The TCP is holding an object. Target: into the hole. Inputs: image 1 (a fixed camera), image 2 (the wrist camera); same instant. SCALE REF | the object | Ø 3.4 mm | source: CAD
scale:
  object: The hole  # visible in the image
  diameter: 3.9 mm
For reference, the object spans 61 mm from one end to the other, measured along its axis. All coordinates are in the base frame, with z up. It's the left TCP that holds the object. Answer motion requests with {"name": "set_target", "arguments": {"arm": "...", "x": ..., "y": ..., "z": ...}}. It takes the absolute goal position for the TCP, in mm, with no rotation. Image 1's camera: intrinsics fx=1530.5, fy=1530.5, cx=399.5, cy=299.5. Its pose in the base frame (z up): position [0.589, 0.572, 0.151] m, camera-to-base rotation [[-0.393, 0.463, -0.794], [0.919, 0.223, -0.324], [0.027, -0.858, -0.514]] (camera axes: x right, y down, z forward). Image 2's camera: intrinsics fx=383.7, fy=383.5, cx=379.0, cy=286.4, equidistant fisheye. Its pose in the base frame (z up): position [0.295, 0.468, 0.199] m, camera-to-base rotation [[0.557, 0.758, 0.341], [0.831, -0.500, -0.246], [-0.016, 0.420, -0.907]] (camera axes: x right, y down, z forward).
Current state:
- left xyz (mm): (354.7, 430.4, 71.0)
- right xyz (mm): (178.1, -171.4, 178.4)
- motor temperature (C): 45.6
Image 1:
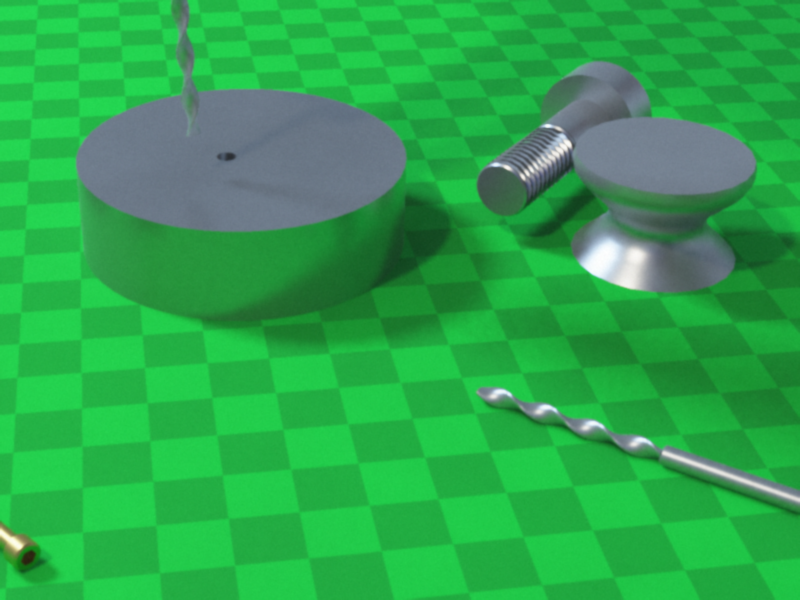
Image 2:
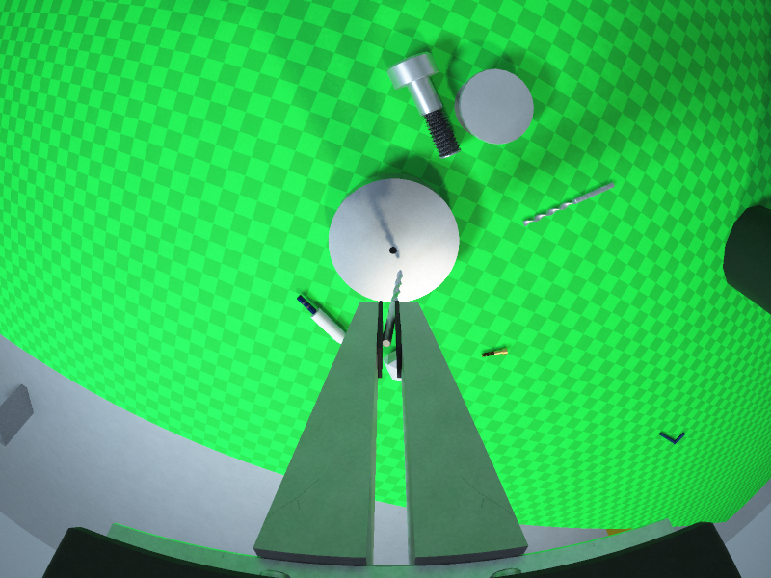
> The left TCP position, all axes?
(354.7, 430.4, 71.0)
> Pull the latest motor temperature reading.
45.6 C
